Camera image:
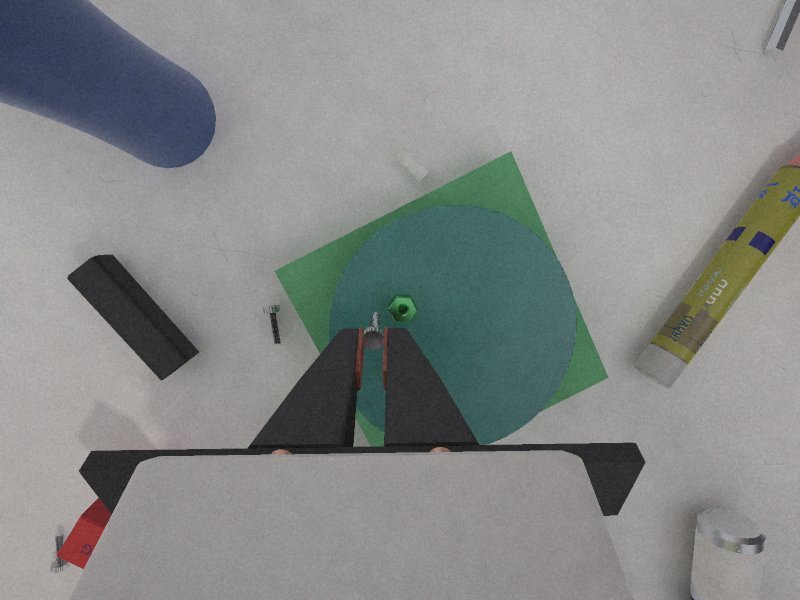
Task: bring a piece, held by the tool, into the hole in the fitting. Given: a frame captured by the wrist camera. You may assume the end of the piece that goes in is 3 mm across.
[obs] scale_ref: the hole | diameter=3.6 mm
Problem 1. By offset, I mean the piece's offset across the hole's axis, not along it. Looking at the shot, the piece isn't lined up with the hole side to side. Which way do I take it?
Right
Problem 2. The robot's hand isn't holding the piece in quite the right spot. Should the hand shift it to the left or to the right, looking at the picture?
It should shift it to the right.
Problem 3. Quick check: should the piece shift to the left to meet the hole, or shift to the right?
It should shift to the right.
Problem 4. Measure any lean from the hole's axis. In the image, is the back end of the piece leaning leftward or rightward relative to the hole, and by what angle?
Leftward, 4°
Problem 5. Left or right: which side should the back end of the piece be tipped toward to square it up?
Right
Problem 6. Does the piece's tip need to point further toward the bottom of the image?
Yes
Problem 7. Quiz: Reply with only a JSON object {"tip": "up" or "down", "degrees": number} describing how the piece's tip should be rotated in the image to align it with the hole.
{"tip": "down", "degrees": 16}
